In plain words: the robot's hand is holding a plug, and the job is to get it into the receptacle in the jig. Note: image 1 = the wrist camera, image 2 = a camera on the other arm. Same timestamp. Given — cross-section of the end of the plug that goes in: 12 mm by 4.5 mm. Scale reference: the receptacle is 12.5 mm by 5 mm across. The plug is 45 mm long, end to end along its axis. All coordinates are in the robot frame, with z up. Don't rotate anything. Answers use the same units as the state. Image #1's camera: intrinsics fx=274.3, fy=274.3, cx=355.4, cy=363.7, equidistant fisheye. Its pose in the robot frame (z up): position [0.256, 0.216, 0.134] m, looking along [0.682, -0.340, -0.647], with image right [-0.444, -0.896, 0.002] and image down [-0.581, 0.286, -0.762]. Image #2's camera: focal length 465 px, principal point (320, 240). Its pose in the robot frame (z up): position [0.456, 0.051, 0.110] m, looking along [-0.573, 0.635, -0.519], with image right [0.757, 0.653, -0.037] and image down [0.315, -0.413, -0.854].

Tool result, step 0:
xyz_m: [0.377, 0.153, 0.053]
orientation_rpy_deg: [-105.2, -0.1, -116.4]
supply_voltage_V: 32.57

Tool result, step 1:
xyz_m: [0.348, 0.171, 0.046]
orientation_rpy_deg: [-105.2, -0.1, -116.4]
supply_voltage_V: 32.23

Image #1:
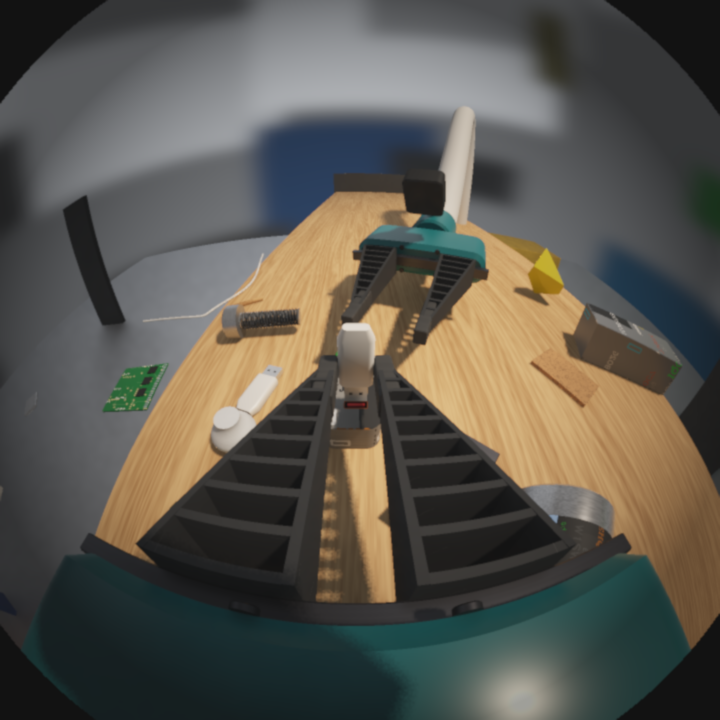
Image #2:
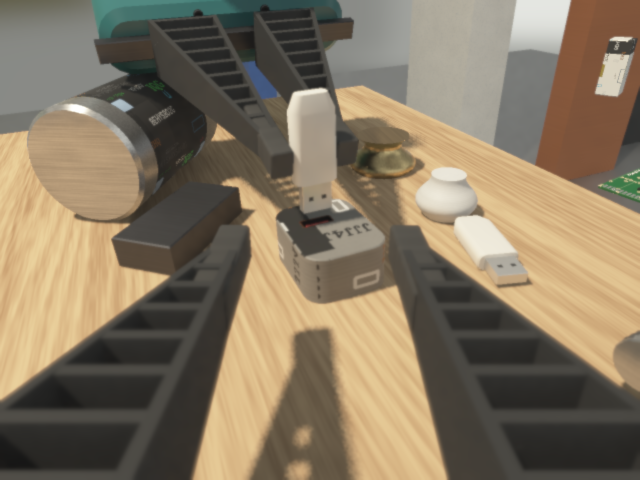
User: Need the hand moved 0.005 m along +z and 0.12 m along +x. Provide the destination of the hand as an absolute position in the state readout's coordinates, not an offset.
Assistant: [0.468, 0.171, 0.051]
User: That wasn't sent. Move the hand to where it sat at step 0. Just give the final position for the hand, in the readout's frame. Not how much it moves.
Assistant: [0.377, 0.153, 0.053]
